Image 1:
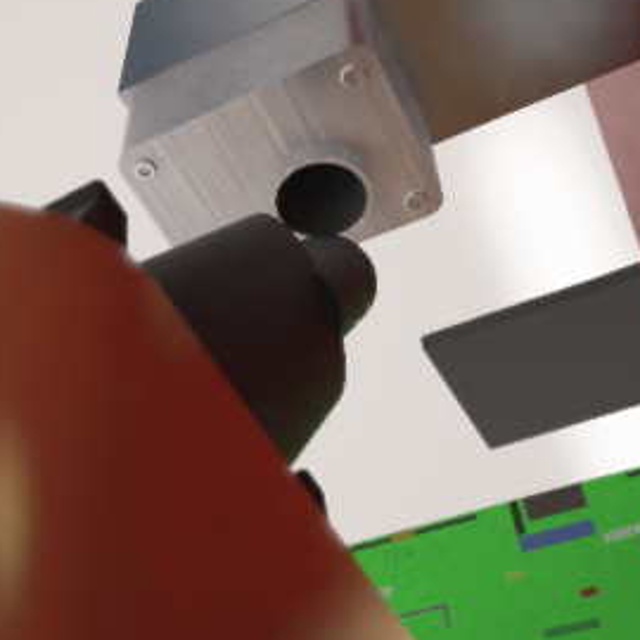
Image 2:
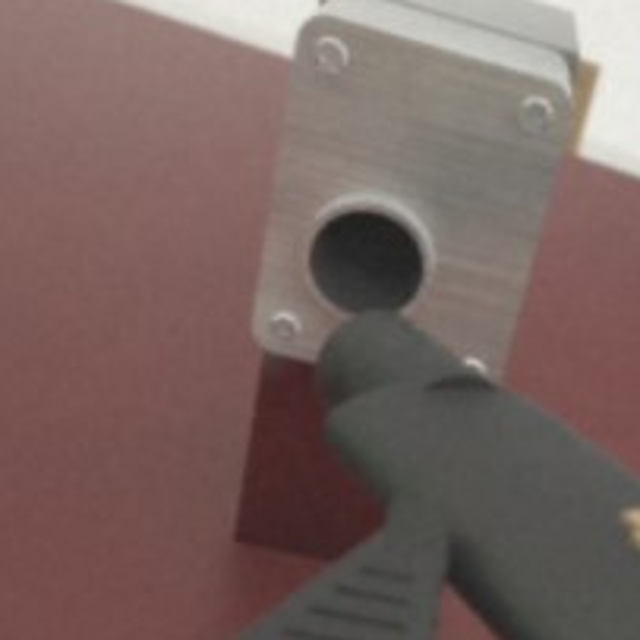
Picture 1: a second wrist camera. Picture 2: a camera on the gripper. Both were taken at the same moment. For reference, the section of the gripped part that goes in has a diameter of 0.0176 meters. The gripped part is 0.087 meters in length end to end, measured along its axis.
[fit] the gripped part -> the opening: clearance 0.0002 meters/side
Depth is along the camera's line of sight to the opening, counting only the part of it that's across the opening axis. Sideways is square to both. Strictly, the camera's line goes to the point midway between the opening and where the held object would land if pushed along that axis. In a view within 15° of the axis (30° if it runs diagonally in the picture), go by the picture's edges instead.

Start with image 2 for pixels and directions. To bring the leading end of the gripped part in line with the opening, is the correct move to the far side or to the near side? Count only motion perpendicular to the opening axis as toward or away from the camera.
near side

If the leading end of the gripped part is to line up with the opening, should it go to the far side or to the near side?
near side

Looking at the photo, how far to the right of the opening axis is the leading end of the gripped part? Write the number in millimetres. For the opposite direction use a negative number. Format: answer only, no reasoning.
+5
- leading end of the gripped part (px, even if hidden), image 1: [329, 280]
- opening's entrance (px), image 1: [321, 201]
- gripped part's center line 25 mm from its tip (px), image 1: [286, 316]
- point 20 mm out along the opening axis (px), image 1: [325, 261]
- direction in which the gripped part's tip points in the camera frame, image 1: [0.42, -0.24, 0.88]
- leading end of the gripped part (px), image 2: [370, 366]
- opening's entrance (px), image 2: [366, 265]
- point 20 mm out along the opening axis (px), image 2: [350, 310]
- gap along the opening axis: 33 mm
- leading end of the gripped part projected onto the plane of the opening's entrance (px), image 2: [394, 286]
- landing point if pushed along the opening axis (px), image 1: [321, 178]
